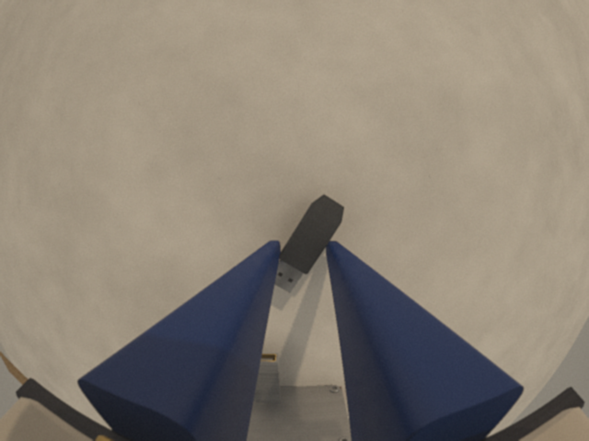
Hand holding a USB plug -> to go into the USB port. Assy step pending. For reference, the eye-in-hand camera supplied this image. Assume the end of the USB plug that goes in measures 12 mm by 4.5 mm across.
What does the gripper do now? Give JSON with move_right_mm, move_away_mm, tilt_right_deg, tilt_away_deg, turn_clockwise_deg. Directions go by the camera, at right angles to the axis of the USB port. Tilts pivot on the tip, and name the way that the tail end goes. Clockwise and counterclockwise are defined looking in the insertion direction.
{"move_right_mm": -9.7, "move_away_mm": -0.3, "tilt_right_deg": -32, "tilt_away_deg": -1, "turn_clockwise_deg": -3}

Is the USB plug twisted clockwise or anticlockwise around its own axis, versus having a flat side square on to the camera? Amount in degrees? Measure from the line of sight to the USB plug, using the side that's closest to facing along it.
anticlockwise, 8.8°
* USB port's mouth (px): (263, 357)
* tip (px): (279, 285)
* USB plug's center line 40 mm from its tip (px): (327, 211)
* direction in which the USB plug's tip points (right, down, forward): [-0.53, 0.84, 0.10]
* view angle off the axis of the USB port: 45.1°

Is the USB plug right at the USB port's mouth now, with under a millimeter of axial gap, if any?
no
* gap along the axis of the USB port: 45.5 mm
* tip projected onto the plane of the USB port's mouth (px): (281, 356)
